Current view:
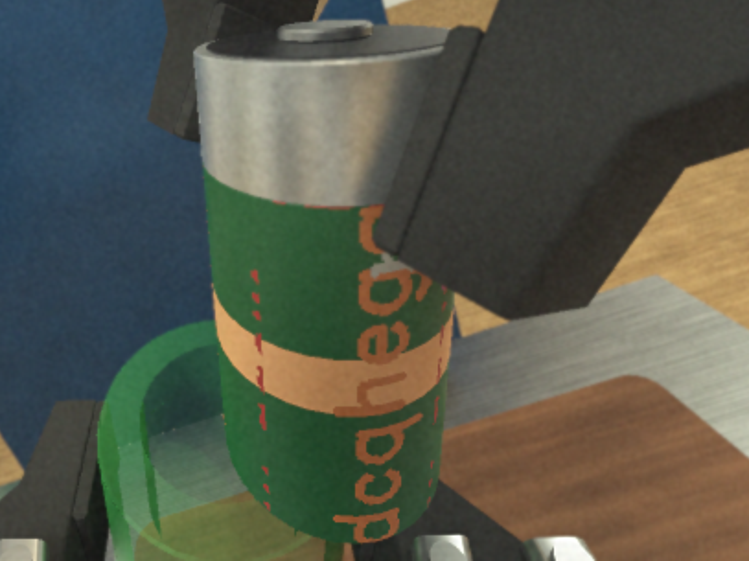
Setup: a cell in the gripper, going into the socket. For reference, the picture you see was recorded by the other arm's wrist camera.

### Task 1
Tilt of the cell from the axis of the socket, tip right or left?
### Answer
right

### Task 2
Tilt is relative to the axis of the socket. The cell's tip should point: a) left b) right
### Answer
a

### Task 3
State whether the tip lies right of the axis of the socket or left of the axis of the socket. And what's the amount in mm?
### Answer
right, 15 mm

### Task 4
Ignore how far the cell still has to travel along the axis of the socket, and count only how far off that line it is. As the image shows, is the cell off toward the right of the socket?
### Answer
Yes

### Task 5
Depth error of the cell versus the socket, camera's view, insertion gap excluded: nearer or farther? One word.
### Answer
nearer

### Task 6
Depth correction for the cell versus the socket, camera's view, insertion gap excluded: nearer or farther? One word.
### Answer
farther

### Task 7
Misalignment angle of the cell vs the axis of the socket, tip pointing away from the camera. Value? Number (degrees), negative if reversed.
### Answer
-3

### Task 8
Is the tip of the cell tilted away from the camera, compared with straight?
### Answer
No
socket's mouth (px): (223, 410)
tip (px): (325, 428)
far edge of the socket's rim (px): (230, 344)
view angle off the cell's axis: 40°
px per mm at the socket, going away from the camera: 5.8
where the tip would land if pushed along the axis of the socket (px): (322, 483)
